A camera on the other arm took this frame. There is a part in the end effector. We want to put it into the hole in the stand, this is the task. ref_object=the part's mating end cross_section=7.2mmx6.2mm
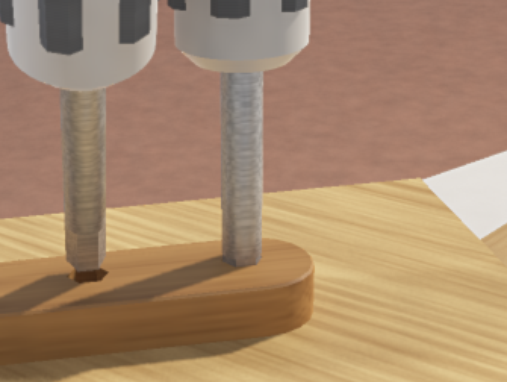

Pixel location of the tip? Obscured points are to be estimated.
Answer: (85, 259)
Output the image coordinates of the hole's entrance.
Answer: (87, 274)
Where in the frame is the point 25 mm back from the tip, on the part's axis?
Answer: (83, 155)
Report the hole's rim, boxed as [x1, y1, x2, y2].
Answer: [67, 265, 107, 283]
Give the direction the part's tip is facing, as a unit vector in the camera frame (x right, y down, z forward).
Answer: [0.00, 0.65, 0.76]
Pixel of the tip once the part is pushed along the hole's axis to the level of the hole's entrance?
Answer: (86, 272)
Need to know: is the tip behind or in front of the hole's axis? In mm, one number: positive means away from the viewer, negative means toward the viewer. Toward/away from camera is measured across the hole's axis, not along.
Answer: 0.8
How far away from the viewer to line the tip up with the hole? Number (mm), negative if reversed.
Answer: -0.8
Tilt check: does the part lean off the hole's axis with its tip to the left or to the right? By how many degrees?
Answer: 2° left
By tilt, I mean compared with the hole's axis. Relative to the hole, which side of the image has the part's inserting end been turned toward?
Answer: Left
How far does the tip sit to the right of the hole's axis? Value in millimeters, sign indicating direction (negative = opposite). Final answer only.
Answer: -0.2
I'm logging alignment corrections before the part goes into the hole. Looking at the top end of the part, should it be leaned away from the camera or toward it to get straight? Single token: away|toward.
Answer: away
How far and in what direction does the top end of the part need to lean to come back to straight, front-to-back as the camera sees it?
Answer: 23° away from the camera
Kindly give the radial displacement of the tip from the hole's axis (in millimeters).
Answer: 0.8
